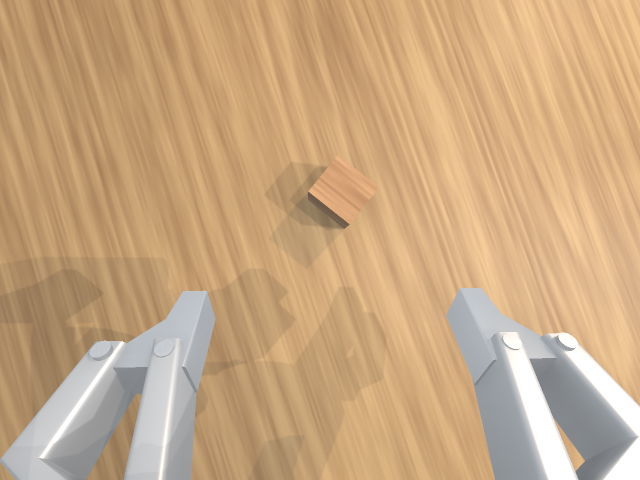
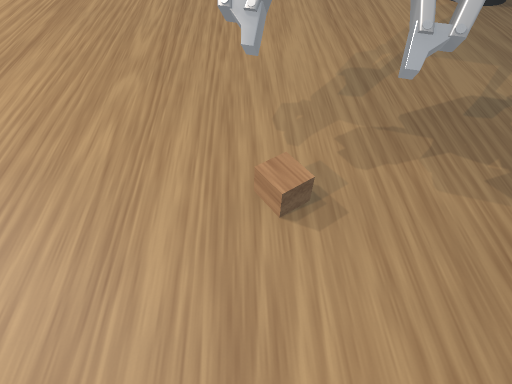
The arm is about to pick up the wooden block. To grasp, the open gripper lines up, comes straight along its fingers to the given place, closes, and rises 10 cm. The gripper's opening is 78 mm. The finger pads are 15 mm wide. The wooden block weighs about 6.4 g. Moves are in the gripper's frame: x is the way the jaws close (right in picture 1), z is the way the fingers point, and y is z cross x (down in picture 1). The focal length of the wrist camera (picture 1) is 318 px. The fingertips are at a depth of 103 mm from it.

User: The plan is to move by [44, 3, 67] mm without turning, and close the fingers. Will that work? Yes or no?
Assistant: No

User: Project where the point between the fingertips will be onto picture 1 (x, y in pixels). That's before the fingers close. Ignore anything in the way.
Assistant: [412, 196]

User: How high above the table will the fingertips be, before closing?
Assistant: 11 mm
